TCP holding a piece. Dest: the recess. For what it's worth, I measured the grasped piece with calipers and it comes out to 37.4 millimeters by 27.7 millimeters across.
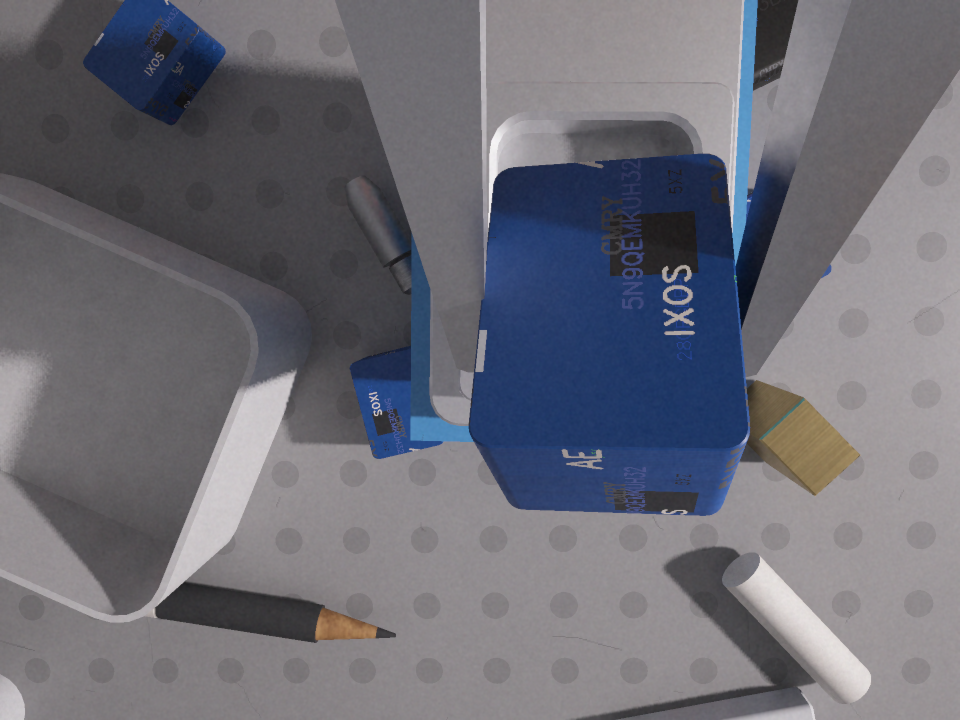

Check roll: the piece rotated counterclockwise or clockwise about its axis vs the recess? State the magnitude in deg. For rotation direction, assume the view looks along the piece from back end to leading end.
0 degrees
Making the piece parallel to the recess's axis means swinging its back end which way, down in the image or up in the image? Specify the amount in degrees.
Down, 33 degrees
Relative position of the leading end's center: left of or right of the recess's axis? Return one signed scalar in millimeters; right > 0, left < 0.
0
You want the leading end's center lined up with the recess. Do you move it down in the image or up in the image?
Up
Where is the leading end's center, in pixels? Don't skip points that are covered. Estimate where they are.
(611, 380)
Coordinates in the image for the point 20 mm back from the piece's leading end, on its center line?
(605, 305)
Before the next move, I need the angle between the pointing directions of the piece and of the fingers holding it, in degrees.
24 degrees
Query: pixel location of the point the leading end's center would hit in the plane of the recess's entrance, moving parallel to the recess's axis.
(588, 359)
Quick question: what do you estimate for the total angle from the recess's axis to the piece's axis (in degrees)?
34 degrees
